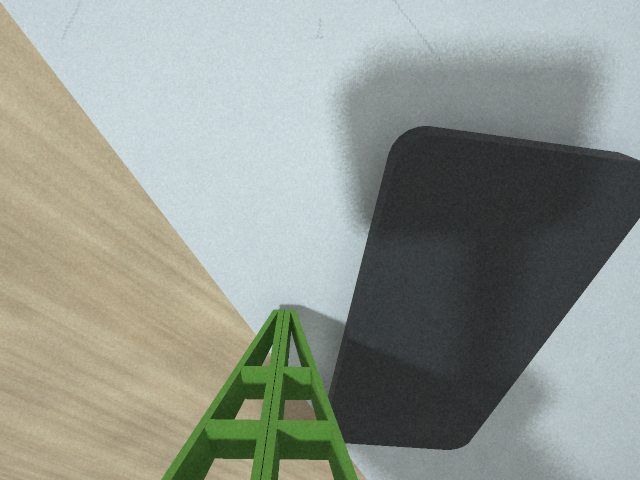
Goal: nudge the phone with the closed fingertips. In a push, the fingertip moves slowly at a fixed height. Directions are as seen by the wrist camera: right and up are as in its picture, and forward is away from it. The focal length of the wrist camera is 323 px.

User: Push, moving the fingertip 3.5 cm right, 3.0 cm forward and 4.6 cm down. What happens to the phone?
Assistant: It slides, and turns counterclockwise by about 15° (seen from above).
